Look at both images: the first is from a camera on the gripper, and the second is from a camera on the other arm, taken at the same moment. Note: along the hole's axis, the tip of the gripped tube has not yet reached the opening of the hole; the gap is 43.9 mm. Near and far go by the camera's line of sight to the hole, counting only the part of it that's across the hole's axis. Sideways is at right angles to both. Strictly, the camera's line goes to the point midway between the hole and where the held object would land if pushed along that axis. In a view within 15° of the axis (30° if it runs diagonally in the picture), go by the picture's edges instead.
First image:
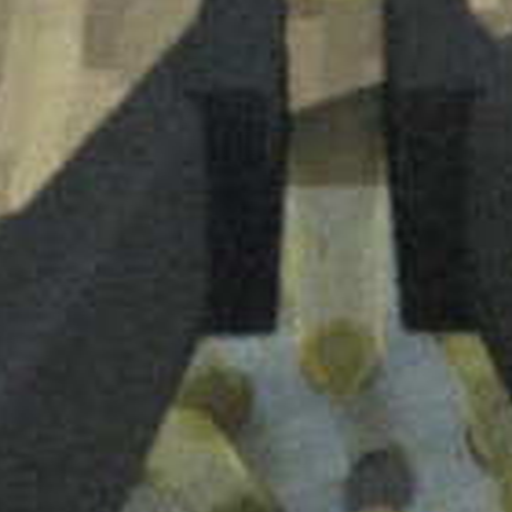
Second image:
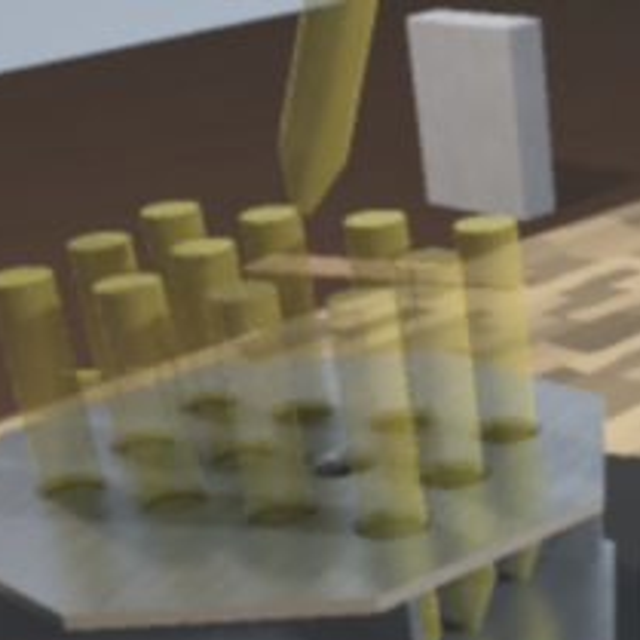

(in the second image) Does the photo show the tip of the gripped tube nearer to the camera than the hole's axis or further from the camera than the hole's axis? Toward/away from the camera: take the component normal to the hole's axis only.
nearer
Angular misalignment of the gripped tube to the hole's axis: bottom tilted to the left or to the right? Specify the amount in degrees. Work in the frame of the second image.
left, 20°
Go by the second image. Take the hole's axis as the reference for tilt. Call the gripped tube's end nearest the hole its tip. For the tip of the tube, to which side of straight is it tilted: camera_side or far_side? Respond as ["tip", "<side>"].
["tip", "camera_side"]
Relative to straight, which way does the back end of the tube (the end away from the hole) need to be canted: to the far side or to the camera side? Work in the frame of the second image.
Camera side
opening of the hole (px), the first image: [377, 481]
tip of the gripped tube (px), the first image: [340, 395]
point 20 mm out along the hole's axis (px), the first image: [353, 436]
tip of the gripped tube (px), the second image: [300, 213]
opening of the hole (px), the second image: [344, 462]
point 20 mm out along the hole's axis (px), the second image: [327, 351]
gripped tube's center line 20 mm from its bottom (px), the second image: [325, 82]
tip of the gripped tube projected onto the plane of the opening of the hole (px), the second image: [341, 471]
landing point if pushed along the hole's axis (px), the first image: [395, 501]
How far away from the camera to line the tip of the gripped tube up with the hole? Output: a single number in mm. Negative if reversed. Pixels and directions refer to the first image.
4.1
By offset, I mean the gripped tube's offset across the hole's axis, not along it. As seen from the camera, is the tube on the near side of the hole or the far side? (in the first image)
near
